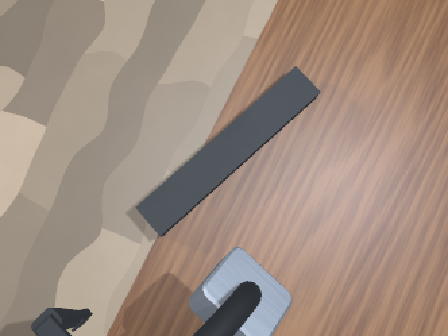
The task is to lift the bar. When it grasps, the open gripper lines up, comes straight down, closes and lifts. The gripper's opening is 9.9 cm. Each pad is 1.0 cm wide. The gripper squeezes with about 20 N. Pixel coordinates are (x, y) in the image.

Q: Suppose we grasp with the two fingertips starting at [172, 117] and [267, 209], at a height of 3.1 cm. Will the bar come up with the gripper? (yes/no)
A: no
